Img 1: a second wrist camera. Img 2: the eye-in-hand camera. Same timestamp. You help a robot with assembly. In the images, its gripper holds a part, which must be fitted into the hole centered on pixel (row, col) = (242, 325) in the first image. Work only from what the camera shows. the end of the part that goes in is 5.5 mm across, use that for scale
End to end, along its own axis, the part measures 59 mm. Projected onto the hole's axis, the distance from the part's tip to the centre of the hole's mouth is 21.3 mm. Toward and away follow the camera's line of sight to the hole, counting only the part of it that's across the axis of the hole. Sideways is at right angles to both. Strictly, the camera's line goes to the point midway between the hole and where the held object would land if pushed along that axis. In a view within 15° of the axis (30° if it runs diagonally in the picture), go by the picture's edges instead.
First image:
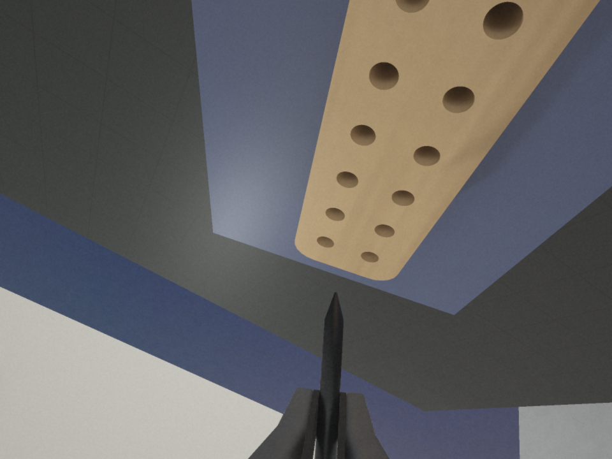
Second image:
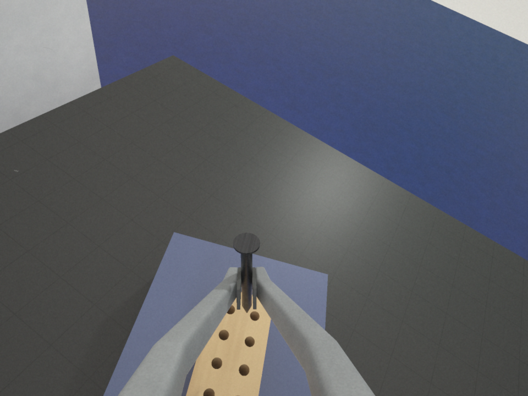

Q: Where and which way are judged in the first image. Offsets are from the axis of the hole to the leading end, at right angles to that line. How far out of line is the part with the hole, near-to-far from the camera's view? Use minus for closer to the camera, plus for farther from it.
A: -7.3 mm
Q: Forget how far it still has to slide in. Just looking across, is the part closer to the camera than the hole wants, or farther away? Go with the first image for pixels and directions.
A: closer
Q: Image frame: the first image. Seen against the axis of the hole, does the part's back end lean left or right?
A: Right
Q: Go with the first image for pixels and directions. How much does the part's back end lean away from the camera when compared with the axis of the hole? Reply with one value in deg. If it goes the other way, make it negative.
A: 7.9
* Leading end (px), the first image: (335, 292)
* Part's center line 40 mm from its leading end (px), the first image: (326, 444)
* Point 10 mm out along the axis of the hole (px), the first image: (317, 265)
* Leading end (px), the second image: (246, 312)
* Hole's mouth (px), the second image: (254, 315)
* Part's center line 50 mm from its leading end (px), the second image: (246, 256)
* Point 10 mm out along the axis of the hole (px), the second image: (258, 310)
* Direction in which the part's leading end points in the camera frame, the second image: [-0.03, 0.74, 0.67]
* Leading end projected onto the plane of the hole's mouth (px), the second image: (240, 324)
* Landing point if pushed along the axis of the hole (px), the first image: (351, 237)
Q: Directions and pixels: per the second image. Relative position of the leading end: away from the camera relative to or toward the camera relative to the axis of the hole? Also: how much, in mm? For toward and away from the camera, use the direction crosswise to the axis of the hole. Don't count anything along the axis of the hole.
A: Toward, 9.5 mm
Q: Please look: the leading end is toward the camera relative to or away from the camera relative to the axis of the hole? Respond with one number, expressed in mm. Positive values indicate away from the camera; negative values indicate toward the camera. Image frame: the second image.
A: -9.5
